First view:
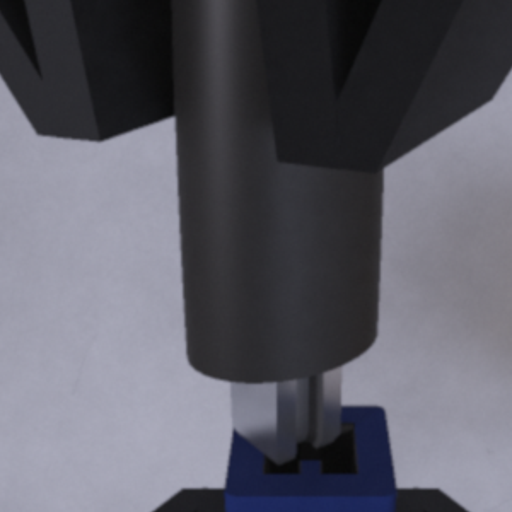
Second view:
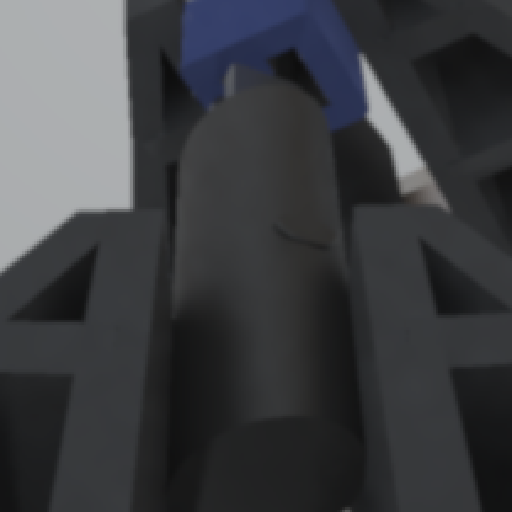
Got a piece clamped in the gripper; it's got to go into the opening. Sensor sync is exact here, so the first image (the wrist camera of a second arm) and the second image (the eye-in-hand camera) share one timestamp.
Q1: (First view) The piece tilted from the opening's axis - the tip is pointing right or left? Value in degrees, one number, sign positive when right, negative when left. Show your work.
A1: Tip at (285, 438)
10 mm back along its center line: (284, 288)
If it were straight, that would be at (283, 289)
The difference has a component of 1.3 px right
At about 17.89 px/mm, that's 1.3 / 17.89 = 0.1 mm
Its rear end leans asin(0.1 / 10) = 1° that way, so its tip points left
So: -1

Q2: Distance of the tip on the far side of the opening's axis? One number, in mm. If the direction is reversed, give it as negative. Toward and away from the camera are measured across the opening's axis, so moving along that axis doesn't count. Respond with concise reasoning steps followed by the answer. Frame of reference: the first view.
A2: The first view: tip at (285, 438), opening at (310, 447)
The second view: tip at (251, 95), opening at (276, 92)
Let g be the gap along the axis, d the offset away from the first view's camera, and s the offset to the right in the first view
s ≈ -1.5 mm
In the first view it looks 0.6 mm out along the axis: 0.82 g + 0.57 d + 0.01 s = 0.6
In the second view it looks 0.1 mm out along the axis: 0.61 g - 0.72 d - 0.34 s = 0.1
Solving: g = 0.2 mm, d = 0.8 mm
So: 0.8

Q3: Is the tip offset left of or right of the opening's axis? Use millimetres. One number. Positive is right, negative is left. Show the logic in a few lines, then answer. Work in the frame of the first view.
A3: Tip at (285, 438), opening at (310, 447)
Gap along the axis ≈ 0.2 mm
Pushed straight in, it lands at (285, 441)
Its miss has a component of 24.7 px left
Scale that way ≈ 16.42 px/mm
Offset = 24.7 / 16.42 = 1.5 mm
So: -1.5

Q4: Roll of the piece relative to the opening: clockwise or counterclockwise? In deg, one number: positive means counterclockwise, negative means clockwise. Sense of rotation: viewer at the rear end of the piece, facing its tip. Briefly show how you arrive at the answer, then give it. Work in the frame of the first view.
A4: Across its tip, its midline runs from (258, 449) to (311, 427)
Matched to the opening, that would run from (252, 438) to (318, 438)
So it's rolled about 38° counterclockwise
So: 38

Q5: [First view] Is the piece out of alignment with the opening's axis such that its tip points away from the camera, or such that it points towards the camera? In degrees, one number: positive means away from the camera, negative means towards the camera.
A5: -1

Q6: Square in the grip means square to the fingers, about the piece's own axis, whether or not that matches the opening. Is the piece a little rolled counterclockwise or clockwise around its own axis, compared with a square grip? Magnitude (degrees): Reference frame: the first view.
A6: Clockwise, 25 deg
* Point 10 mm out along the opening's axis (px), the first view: (310, 297)
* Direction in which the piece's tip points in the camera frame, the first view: [-0.01, 0.94, 0.35]
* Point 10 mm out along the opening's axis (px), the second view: (282, 191)
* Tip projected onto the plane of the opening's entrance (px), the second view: (251, 93)
